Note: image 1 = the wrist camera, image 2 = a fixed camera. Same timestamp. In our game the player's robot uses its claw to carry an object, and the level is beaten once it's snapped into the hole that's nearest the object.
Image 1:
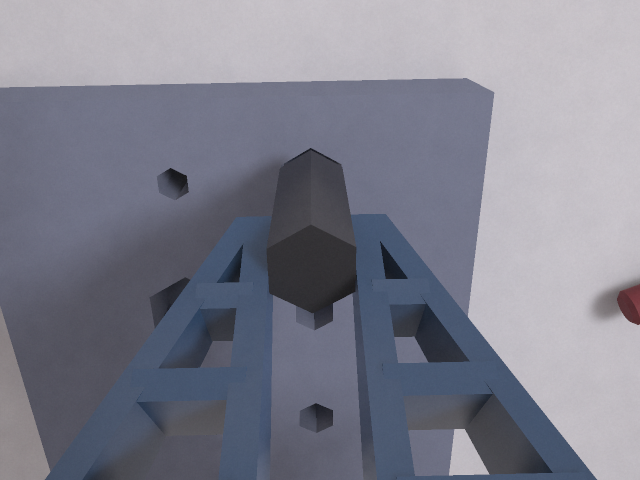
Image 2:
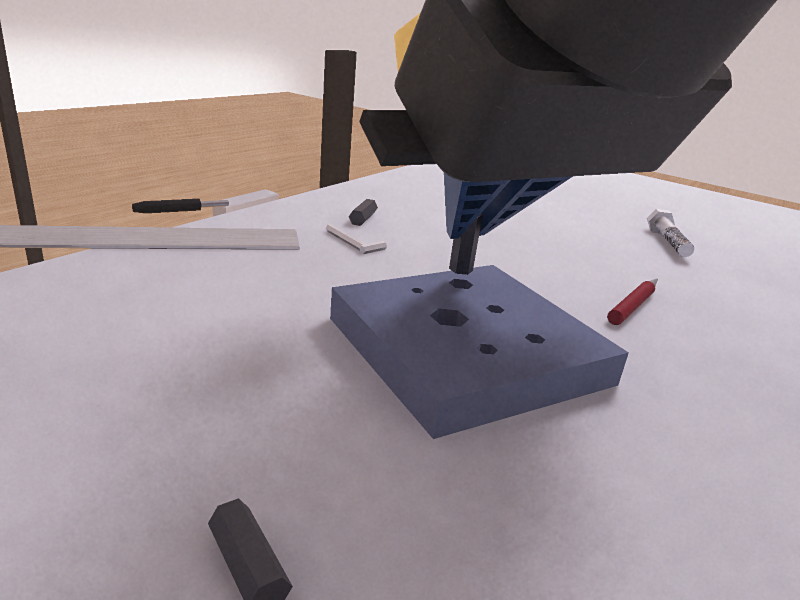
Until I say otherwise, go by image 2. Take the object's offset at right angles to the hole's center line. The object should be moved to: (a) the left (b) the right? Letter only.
b
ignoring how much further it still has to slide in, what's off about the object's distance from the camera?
it's too far
